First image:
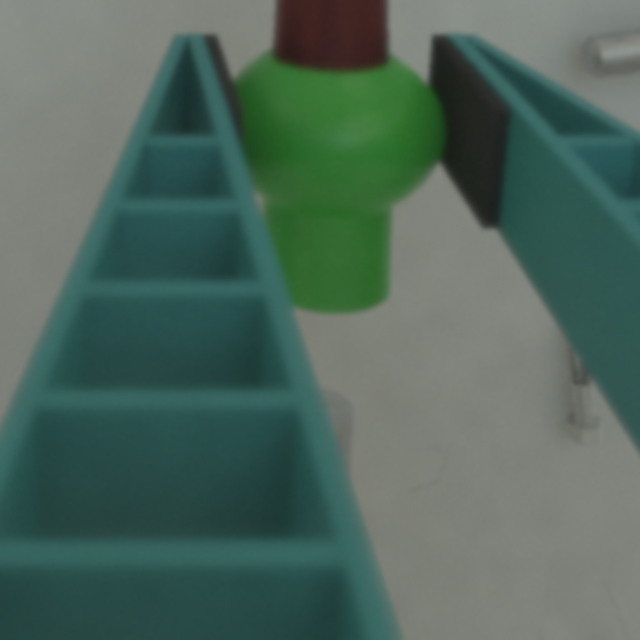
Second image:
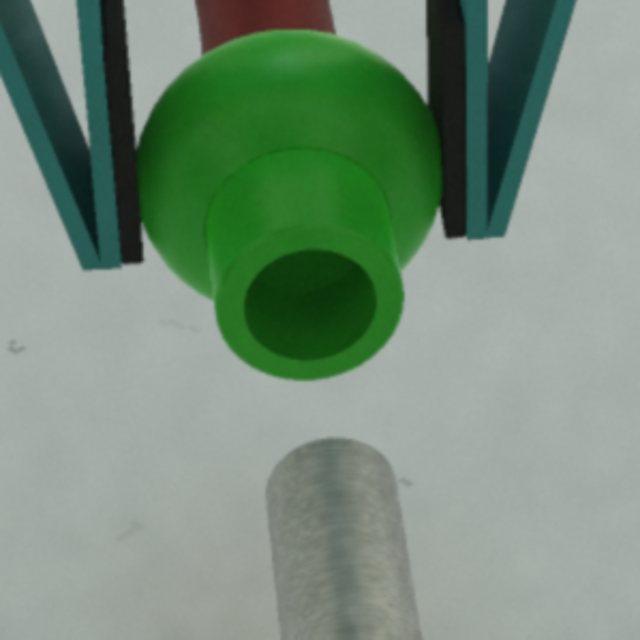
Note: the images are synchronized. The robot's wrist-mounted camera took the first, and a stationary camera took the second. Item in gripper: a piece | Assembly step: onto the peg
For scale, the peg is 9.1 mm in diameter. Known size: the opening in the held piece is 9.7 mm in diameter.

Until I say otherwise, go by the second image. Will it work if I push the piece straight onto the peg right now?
No. Move the piece 4 mm away from the camera. Then guide it straight on.
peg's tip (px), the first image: [312, 405]
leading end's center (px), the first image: [325, 286]
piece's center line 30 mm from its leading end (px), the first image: [331, 19]
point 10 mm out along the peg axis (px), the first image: [315, 324]
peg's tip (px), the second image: [331, 491]
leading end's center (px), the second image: [310, 305]
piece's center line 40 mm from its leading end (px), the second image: [268, 39]
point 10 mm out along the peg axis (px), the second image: [320, 407]
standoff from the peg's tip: 17 mm
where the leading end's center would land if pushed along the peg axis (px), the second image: [328, 438]
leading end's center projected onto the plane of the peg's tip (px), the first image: [320, 427]
